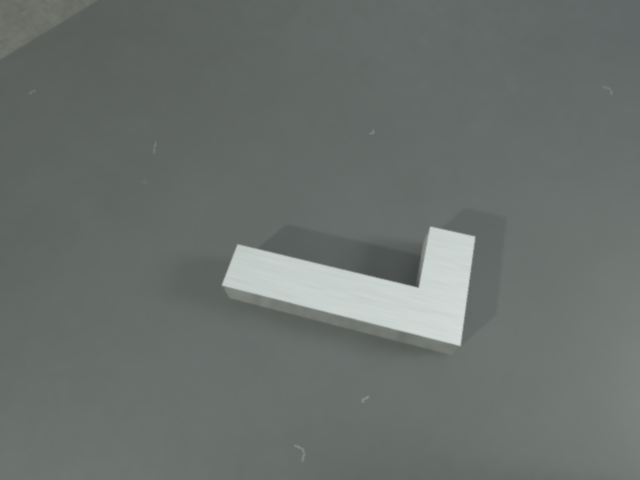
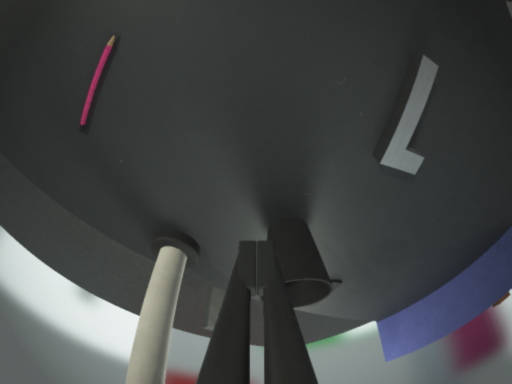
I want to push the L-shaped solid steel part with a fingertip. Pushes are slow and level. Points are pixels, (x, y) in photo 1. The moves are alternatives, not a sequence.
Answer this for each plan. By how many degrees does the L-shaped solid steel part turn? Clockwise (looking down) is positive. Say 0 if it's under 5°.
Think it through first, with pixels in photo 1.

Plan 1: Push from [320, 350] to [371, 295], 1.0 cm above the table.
Center of mass: [366, 291]
Looking along the push, its line passes 0.4 cm right of the center of mass.
That leaves almost no lever to turn it.
Answer: 0

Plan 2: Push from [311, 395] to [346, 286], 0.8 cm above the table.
Center of mass: [366, 291]
Looking along the push, its line passes 1.2 cm left of the center of mass.
Pushing on the left turns it clockwise.
Answer: 19

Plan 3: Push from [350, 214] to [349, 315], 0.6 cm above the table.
Center of mass: [366, 291]
Looking along the push, its line passes 1.0 cm right of the center of mass.
Pushing on the right turns it counterclockwise.
Answer: -23

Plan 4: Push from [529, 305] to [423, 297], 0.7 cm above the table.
Center of mass: [366, 291]
The line of the push goes through the center of mass.
That leaves almost no lever to turn it.
Answer: 0

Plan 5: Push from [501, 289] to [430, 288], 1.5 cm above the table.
Center of mass: [366, 291]
Looking along the push, its line passes 0.1 cm right of the center of mass.
That leaves almost no lever to turn it.
Answer: 0

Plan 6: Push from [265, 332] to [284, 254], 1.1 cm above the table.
Center of mass: [366, 291]
Looking along the push, its line passes 5.4 cm left of the center of mass.
Pushing on the left turns it clockwise.
Answer: 25

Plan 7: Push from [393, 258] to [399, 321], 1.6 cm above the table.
Center of mass: [366, 291]
Looking along the push, its line passes 1.7 cm left of the center of mass.
Pushing on the left turns it clockwise.
Answer: 20

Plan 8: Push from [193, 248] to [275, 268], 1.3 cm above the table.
Center of mass: [366, 291]
The line of the push goes through the center of mass.
That leaves almost no lever to turn it.
Answer: 0
